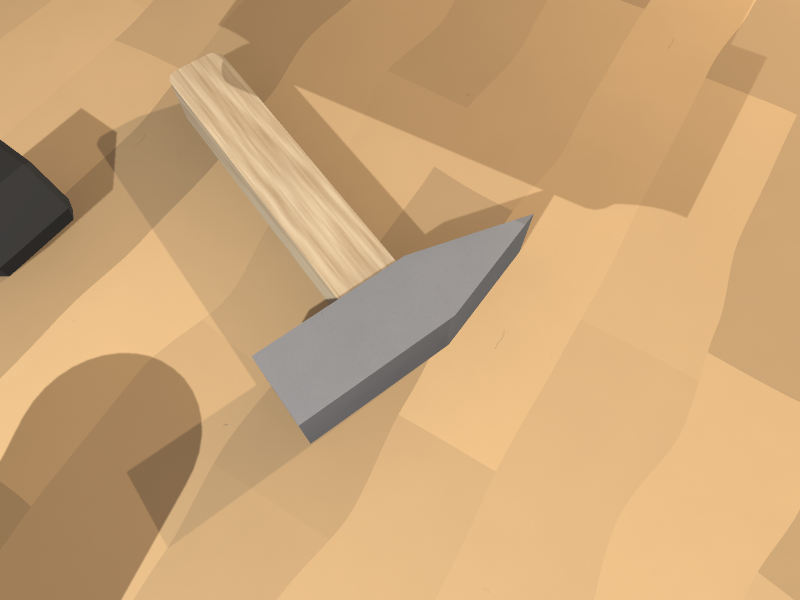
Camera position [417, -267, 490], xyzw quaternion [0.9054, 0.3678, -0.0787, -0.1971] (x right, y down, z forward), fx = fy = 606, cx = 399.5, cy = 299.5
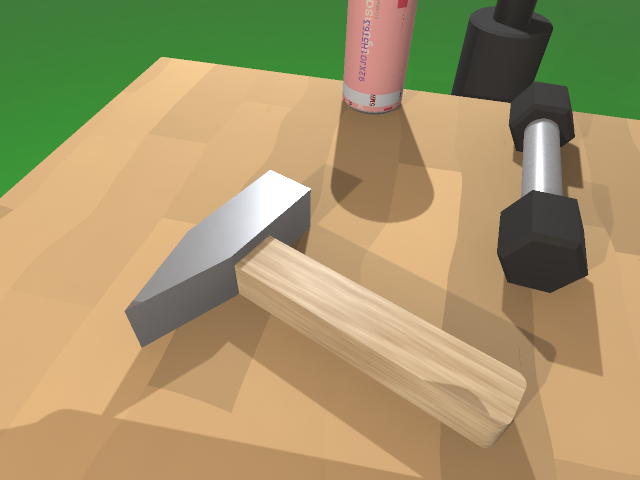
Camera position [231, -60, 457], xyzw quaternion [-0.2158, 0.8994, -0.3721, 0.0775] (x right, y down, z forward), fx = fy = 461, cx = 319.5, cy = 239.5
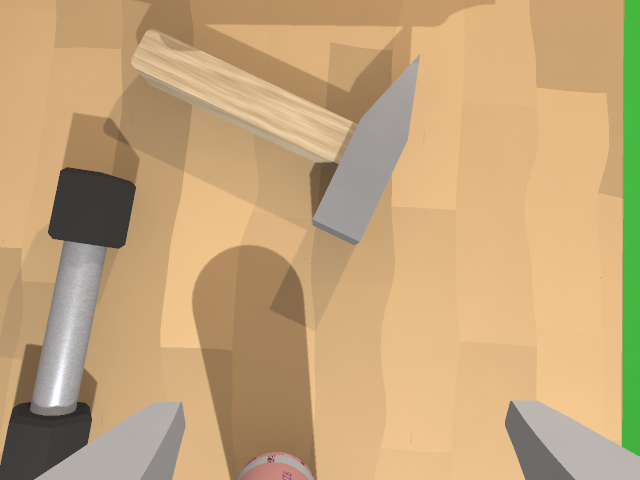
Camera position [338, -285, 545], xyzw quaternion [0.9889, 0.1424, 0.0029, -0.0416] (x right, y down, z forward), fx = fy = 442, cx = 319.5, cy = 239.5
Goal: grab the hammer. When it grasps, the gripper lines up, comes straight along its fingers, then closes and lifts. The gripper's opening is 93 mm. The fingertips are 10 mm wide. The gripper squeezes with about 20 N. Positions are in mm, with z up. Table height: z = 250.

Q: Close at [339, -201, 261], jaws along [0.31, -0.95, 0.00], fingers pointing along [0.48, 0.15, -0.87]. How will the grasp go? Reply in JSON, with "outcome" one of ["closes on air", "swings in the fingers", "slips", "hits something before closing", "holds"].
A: {"outcome": "hits something before closing"}
